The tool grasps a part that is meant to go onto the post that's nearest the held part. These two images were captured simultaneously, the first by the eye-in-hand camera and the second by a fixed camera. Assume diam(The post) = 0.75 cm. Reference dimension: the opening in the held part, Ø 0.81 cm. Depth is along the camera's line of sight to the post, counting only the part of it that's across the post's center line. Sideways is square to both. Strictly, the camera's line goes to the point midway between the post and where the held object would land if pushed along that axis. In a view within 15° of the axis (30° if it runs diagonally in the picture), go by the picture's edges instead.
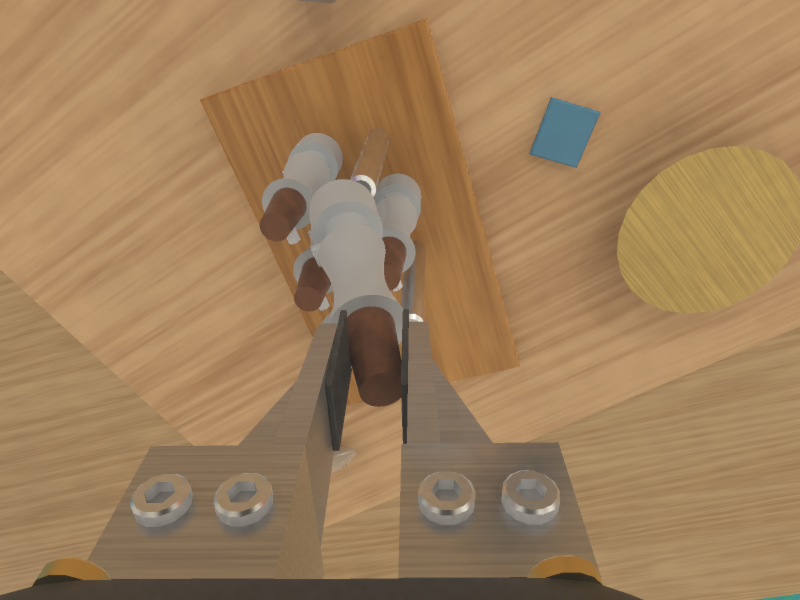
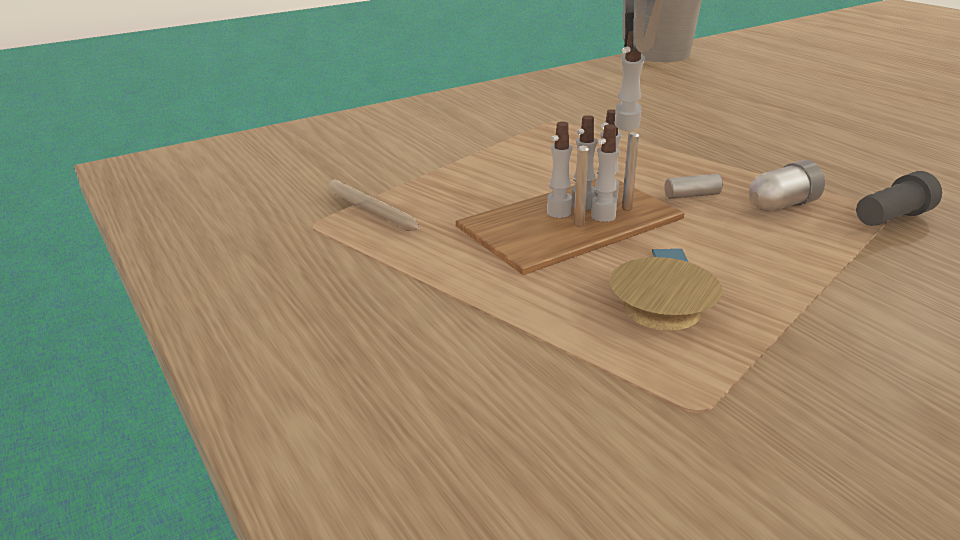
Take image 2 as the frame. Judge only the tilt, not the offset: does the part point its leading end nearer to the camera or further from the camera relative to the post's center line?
further
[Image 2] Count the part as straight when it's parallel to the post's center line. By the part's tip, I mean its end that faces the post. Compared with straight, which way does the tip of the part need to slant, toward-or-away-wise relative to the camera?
Toward the camera
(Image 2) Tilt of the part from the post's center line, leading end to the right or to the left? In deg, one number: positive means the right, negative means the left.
0
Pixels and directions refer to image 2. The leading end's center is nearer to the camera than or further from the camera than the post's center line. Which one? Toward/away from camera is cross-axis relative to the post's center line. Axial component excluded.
further
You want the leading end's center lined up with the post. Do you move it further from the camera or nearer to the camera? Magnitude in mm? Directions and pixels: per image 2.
nearer, 2 mm
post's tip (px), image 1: [361, 190]
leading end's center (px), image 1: [342, 209]
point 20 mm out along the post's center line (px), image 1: [351, 218]
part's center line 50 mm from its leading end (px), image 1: [369, 330]
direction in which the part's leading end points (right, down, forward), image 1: [-0.19, -0.59, 0.78]
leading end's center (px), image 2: [627, 123]
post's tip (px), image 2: [633, 133]
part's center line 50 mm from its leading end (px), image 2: [633, 56]
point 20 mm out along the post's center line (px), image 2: [636, 104]
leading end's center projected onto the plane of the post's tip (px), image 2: [626, 131]
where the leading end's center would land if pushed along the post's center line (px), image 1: [345, 202]
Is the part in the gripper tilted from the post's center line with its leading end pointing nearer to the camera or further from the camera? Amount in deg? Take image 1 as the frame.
nearer, 1°
